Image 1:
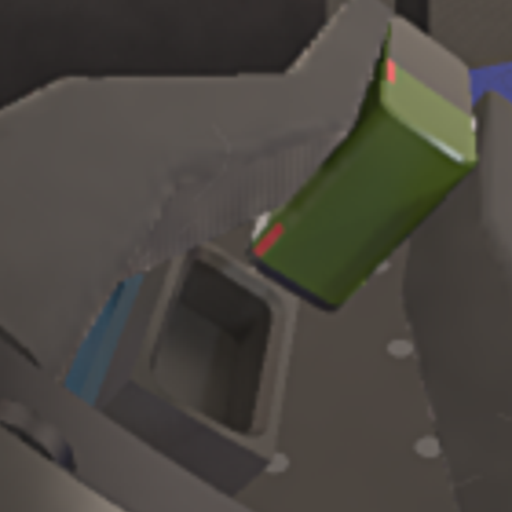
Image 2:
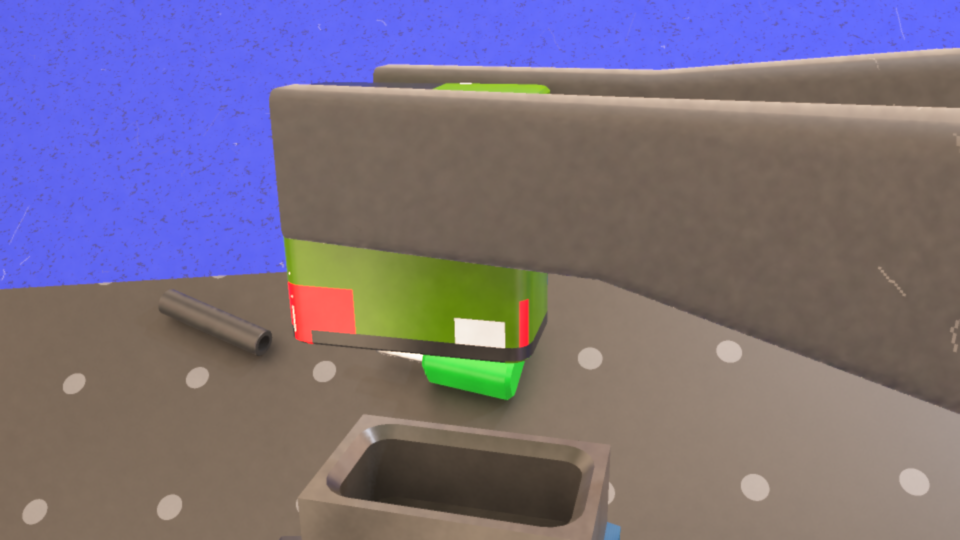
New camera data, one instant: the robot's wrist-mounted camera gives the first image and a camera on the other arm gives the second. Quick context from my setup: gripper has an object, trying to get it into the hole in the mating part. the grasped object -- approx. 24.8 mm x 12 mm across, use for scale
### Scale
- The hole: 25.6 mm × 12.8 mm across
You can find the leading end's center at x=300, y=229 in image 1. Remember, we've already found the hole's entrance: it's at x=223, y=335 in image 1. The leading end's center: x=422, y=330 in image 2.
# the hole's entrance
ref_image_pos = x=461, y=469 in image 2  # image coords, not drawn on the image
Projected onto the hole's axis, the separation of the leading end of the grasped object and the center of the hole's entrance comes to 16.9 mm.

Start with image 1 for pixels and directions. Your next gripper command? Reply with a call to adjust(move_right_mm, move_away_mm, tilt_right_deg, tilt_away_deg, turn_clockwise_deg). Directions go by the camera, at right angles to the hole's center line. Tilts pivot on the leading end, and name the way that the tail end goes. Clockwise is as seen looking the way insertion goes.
adjust(2.0, -3.1, 0, 0, 0)
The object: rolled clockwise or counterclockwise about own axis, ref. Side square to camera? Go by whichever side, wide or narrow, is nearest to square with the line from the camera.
counterclockwise
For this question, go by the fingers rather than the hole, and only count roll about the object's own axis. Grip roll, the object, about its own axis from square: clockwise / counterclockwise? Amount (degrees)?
5 degrees counterclockwise
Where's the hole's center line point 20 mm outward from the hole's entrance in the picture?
x=320, y=233
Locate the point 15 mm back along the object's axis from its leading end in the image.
x=378, y=142
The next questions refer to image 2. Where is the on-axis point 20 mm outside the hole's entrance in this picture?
x=457, y=301
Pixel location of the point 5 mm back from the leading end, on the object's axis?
x=420, y=284
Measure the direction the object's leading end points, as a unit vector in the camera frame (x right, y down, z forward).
[0.02, 0.94, 0.34]
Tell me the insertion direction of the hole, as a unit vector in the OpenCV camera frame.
[0.01, 0.94, 0.33]
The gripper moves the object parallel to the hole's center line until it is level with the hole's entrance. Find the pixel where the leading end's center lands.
x=428, y=470
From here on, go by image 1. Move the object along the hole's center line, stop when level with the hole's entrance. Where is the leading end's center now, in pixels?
x=221, y=313
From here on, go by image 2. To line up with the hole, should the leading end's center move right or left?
right
